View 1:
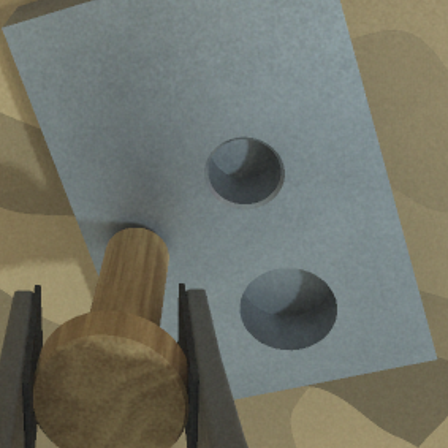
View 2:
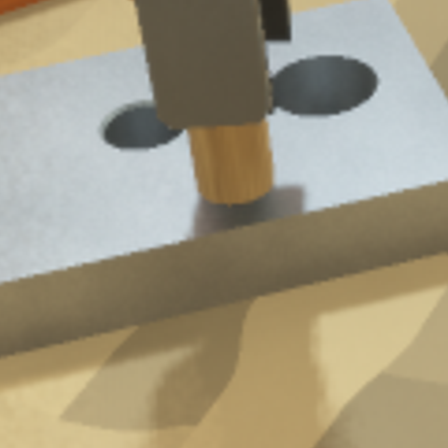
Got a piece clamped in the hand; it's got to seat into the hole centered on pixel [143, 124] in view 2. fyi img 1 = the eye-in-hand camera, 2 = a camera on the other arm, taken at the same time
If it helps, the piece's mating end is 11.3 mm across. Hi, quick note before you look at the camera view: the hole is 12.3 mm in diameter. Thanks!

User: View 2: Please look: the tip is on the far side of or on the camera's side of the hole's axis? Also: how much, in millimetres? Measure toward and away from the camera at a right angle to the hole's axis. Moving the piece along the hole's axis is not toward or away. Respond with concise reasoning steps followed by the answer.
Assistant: View 2: tip at (235, 181), hole at (143, 124)
View 1: tip at (137, 255), hole at (244, 173)
Let g be the gap along the axis, d the offset away from view 2's camera, and s the offset to the right in view 2
s ≈ 11.8 mm
In view 2 it looks -10.1 mm out along the axis: 0.84 g + 0.54 d - 0.01 s = -10.1
In view 1 it looks -18.7 mm across the axis (right is positive): 0.99 d + 0.17 s = -18.7
Solving: g = 1.6 mm, d = -20.9 mm
Answer: Camera's side, 20.9 mm
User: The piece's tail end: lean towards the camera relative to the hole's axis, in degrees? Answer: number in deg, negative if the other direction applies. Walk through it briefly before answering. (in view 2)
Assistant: If it were straight, the piece would be seen about 55° from end-on
It's seen about 55° from end-on
Its tail end leans 55 - 55 = 0°
Answer: 0
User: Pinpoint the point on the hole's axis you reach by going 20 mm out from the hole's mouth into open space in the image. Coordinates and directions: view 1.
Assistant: (244, 231)
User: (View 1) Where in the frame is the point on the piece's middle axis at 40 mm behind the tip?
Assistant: (108, 402)
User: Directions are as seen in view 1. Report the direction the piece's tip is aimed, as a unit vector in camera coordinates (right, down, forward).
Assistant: [0.12, -0.36, 0.92]
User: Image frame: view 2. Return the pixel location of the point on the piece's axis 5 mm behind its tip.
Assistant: (231, 152)
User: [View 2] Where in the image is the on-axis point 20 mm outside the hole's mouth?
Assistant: (122, 9)
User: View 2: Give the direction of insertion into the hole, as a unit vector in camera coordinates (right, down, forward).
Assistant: [0.08, 0.77, 0.64]
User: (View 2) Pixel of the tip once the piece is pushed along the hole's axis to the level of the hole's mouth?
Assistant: (237, 191)
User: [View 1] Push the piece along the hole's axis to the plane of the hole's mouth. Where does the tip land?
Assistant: (138, 250)
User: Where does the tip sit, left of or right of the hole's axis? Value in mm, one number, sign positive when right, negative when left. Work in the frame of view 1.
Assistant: -16.8
